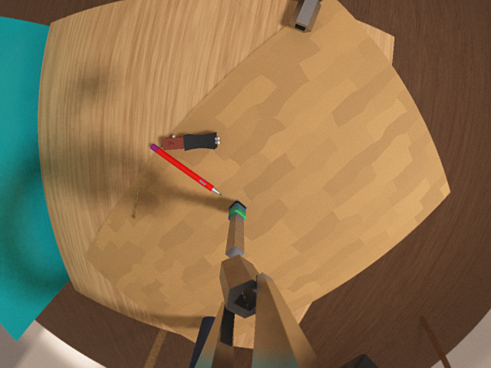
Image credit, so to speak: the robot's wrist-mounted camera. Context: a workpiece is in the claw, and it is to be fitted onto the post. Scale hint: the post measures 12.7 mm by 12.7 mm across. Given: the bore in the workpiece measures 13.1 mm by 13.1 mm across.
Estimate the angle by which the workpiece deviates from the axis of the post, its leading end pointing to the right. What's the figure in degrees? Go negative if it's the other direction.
-10.3
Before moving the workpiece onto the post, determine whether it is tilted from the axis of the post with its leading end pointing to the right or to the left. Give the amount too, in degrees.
10.3° left
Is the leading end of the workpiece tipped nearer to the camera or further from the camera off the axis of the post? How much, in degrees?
13.4° further
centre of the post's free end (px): [234, 253]
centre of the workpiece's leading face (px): [235, 270]
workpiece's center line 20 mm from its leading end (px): [240, 281]
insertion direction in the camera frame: [-0.01, -0.23, 0.97]
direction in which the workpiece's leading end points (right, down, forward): [-0.21, -0.01, 0.98]
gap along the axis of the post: 24 mm
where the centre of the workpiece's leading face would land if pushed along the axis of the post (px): [236, 254]
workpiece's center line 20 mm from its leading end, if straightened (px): [235, 287]
